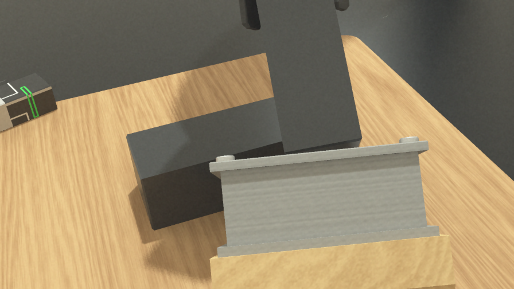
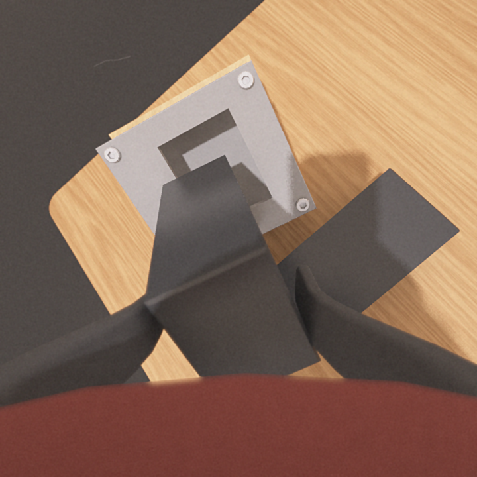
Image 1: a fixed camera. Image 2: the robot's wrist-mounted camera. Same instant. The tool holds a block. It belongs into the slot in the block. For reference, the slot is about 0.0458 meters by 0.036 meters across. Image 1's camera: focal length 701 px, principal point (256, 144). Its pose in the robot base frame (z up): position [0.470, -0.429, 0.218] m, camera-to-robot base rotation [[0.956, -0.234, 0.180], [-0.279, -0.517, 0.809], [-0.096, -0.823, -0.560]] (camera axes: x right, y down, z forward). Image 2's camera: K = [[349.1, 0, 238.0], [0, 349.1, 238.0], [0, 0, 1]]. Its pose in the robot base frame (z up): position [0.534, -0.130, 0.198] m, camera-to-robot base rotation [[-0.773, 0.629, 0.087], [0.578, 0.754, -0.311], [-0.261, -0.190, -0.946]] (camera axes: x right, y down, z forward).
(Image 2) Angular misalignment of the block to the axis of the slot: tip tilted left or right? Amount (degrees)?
6° left
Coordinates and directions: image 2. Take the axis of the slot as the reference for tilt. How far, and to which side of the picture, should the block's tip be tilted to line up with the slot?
6° to the right
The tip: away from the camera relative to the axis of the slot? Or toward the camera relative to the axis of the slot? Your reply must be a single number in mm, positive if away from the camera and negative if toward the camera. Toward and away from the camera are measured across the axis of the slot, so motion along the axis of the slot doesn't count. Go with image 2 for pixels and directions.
15.7
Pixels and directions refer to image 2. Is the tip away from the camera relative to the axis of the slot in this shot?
Yes
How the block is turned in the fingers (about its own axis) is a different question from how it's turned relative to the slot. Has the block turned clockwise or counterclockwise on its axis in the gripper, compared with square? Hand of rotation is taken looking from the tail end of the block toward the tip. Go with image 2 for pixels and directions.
Counterclockwise
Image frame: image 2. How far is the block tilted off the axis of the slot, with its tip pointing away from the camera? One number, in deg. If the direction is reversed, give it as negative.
-1
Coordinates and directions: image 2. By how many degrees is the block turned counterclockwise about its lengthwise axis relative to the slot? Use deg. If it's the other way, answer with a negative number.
-3
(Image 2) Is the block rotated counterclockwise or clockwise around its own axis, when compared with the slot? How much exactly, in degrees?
3° clockwise
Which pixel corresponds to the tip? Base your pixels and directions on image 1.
(323, 154)
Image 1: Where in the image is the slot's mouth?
(303, 160)
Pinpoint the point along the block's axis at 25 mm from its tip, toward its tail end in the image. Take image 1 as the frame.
(312, 98)
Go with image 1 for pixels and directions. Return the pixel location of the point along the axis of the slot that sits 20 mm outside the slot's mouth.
(298, 111)
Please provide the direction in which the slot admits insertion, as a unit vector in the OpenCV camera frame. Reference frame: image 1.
[0.10, 0.99, -0.11]
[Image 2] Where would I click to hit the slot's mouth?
(217, 173)
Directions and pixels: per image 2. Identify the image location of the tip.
(213, 207)
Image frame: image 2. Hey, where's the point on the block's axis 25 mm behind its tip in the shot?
(218, 229)
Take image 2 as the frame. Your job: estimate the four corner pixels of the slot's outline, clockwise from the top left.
(157, 147), (228, 108), (272, 197), (207, 229)
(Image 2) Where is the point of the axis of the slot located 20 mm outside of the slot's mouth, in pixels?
(216, 185)
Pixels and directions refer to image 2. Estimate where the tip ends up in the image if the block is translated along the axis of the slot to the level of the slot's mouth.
(213, 205)
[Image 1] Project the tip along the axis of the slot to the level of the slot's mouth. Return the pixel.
(324, 160)
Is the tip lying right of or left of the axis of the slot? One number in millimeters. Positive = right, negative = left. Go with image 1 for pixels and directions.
8.2
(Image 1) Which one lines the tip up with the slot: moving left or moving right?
Left
